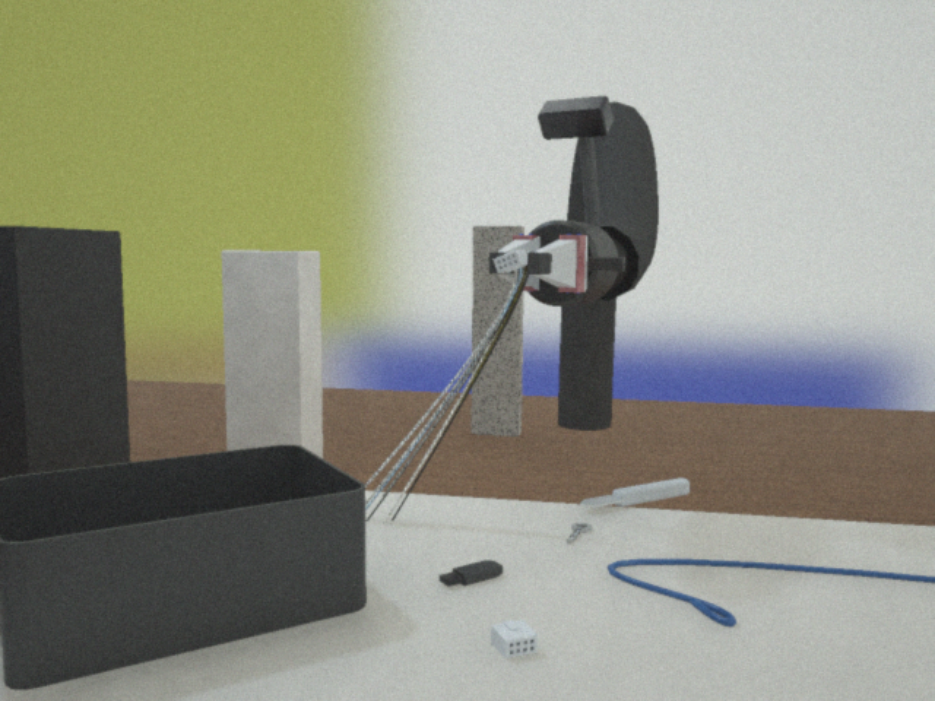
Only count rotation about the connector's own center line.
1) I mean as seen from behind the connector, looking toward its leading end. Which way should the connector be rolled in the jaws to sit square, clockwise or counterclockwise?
counterclockwise

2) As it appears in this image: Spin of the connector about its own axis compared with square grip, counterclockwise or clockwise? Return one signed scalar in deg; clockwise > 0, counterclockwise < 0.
-21

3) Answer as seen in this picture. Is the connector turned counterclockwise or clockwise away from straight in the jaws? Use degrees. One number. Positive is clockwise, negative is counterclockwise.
-21

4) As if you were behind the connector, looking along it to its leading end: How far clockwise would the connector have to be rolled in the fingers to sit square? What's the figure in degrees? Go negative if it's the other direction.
-21
